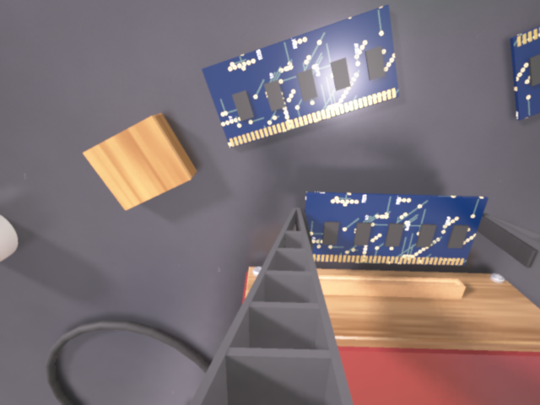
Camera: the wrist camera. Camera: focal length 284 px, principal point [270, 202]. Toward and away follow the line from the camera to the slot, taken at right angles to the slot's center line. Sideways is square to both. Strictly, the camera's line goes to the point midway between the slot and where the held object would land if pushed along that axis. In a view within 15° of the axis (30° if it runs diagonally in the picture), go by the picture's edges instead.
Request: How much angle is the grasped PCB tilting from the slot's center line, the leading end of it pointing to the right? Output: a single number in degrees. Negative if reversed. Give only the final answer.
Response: 0

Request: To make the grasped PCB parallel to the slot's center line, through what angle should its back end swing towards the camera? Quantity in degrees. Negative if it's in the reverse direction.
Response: 0

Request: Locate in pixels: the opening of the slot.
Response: [378, 280]

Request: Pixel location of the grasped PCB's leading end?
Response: [382, 262]

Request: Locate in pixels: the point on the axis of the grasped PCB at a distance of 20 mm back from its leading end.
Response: [390, 224]

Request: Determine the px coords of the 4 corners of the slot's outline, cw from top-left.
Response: [302, 276], [453, 281], [456, 283], [302, 279]

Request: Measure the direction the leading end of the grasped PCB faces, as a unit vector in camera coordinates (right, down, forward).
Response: [-0.02, 0.92, 0.39]

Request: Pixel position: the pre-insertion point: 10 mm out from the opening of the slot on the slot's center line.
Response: [382, 263]

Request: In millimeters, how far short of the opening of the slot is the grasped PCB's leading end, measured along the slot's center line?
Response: 10.3 mm

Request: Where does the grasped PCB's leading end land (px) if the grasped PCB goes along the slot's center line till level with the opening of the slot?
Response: [378, 280]

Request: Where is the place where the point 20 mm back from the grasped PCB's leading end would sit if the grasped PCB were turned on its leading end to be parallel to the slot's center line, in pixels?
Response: [390, 224]
